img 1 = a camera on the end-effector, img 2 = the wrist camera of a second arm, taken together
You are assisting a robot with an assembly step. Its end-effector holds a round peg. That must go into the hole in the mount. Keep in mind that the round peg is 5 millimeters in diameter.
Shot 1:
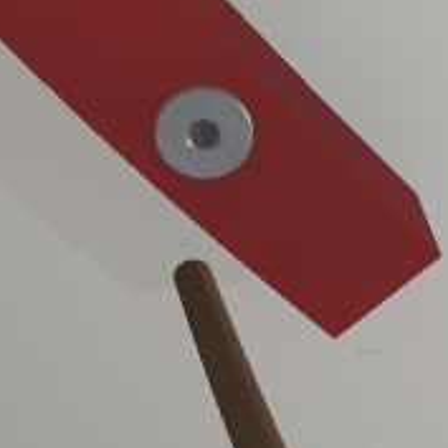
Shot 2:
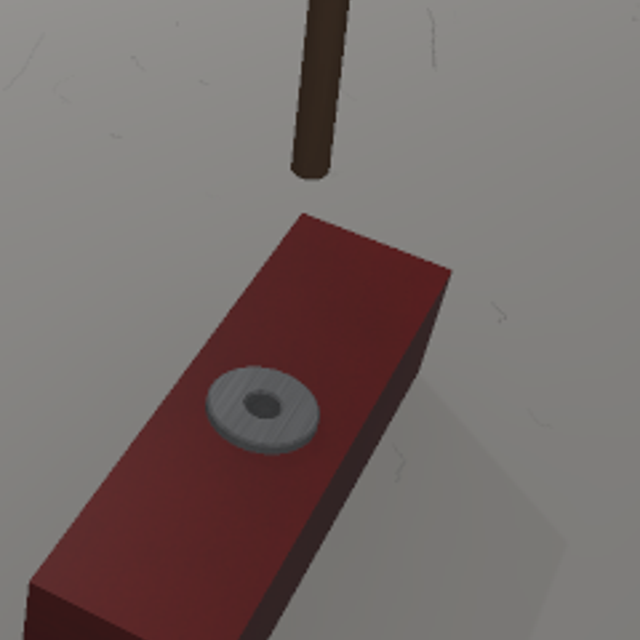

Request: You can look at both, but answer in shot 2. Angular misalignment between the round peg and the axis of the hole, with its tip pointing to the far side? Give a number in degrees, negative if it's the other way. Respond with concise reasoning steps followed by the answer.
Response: Tip at (309, 174)
20 mm back along its center line: (326, 27)
If it were straight, that would be at (341, 41)
The difference has a component of 14.2 px to the far side
At about 4.16 px/mm, that's 14.2 / 4.16 = 3.4 mm
Its tail end leans asin(3.4 / 20) = 10° that way, so its tip points to the near side
Answer: -10
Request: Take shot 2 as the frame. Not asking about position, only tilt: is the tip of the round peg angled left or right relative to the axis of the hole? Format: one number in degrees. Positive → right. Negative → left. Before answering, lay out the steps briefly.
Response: Tip at (309, 174)
20 mm back along its center line: (326, 27)
If it were straight, that would be at (341, 41)
The difference has a component of 18.4 px left
At about 8.26 px/mm, that's 18.4 / 8.26 = 2.2 mm
Its tail end leans asin(2.2 / 20) = 6° that way, so its tip points right
Answer: 6
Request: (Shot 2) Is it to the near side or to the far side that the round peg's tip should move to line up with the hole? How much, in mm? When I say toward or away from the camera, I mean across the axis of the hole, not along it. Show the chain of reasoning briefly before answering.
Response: Shot 2: tip at (309, 174), hole at (263, 404)
Shot 1: tip at (191, 272), hole at (203, 135)
Let g be the gap along the axis, d the offset away from shot 2's camera, and s the offset to the right in shot 2
s ≈ -1.3 mm
In shot 2 it looks 30.6 mm out along the axis: 0.72 g + 0.69 d = 30.6
In shot 1 it looks -1.5 mm across the axis (right is positive): 0.86 d - 0.52 s = -1.5
Solving: g = 44.9 mm, d = -2.5 mm
Answer: Far side, 2.5 mm
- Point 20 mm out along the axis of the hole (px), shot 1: (203, 194)
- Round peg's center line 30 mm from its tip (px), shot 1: (252, 431)
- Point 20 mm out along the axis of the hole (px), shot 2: (288, 305)
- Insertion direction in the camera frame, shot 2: [-0.07, 0.74, 0.67]
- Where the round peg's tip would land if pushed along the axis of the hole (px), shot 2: (252, 413)
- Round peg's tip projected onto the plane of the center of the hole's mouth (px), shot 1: (195, 122)
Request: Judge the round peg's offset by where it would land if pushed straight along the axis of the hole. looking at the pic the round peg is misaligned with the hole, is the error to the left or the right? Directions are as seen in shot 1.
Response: to the left
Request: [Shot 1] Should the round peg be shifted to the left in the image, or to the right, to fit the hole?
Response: It should be shifted to the right.
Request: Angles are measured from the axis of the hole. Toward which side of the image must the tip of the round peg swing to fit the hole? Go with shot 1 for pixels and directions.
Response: Right
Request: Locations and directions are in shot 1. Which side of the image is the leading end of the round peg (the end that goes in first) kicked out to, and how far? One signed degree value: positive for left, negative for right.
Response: 12°
